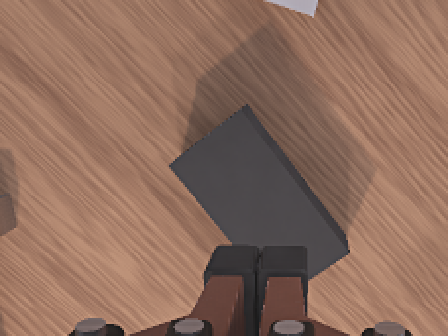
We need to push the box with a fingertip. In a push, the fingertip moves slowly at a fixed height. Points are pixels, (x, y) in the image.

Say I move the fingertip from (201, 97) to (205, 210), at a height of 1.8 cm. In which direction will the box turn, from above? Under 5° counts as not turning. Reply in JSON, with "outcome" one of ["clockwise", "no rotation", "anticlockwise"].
{"outcome": "anticlockwise"}

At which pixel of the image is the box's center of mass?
(262, 202)

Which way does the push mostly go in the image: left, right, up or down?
down
